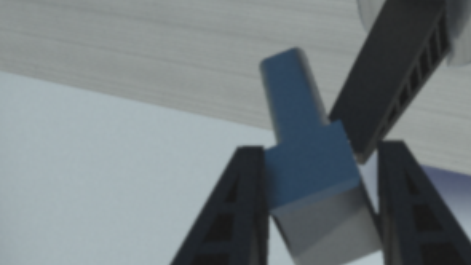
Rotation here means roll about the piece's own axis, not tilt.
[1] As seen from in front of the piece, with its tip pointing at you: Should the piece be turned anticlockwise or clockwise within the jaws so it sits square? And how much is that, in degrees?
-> 18 deg anticlockwise

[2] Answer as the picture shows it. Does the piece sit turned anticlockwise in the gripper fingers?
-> Yes

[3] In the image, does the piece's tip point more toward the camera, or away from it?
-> Away
